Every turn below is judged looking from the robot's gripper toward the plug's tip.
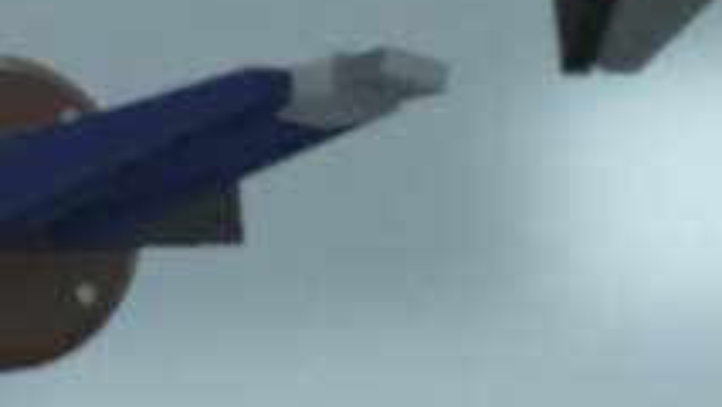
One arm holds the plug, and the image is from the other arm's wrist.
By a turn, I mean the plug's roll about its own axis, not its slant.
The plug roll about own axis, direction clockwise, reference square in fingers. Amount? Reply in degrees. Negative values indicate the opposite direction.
-11

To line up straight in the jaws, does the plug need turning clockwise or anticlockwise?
Clockwise
